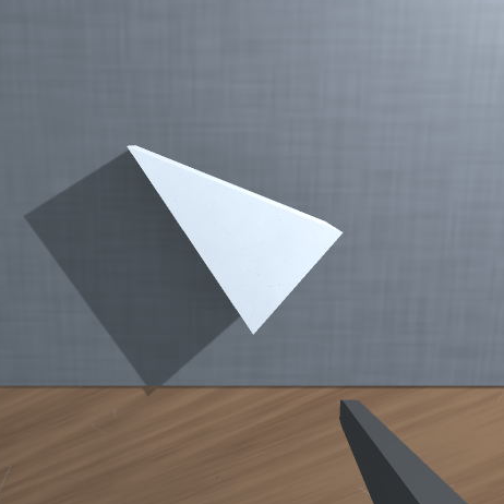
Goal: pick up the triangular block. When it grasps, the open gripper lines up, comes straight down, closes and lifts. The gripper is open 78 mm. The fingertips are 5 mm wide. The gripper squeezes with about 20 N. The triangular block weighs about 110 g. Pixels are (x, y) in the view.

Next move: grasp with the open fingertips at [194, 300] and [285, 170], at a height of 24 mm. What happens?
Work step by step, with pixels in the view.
Way in: clear.
The fingers overlap it by 13 mm from their tips.
Width at the pads: 45 mm
Once gripped, the pads press on it about 20° from head-on.
Weight: about 110 g
Center of mass: [239, 233], 1 mm horizontally from the middle of where it's gripped
The pads can hold that.
Answer: It's held firmly, and lifts cleanly.
